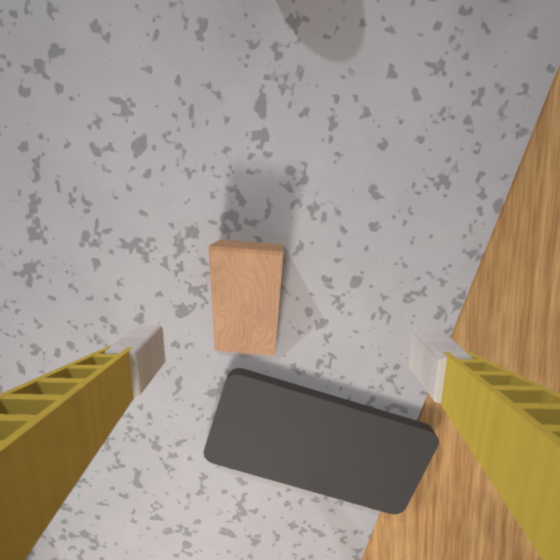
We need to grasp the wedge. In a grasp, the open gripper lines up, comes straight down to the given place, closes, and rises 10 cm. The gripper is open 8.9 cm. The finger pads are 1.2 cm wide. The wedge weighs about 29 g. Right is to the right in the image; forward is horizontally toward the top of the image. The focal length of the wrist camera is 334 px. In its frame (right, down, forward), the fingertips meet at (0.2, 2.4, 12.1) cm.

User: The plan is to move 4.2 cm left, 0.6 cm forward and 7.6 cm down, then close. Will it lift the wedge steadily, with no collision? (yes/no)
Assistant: yes

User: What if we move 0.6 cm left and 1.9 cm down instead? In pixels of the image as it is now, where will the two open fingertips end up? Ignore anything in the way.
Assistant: (166, 325) and (378, 328)

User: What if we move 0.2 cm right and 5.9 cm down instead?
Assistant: (206, 298) and (373, 300)

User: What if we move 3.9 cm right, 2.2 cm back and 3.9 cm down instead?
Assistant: (274, 352) and (456, 355)

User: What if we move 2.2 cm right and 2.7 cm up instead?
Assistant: (205, 385) and (521, 390)

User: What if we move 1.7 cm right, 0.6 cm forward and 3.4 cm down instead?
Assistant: (226, 301) and (421, 303)

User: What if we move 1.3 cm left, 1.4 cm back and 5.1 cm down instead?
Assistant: (177, 327) and (347, 329)
